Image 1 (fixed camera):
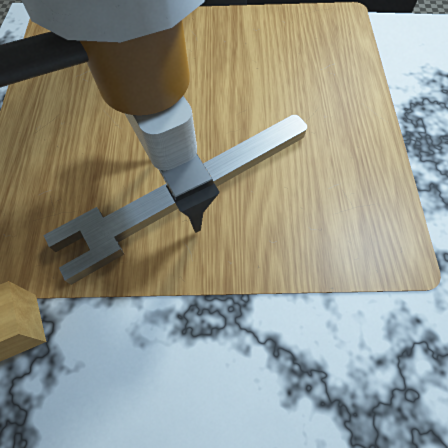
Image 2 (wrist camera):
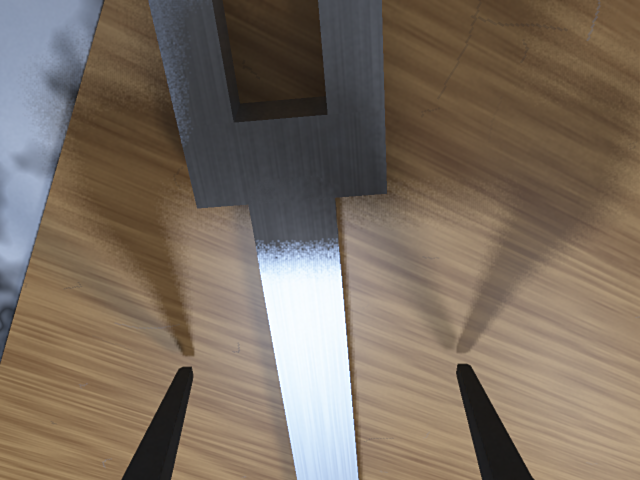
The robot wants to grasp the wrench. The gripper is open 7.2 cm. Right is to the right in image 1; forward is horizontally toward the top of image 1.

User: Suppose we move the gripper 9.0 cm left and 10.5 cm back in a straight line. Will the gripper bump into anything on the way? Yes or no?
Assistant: Yes
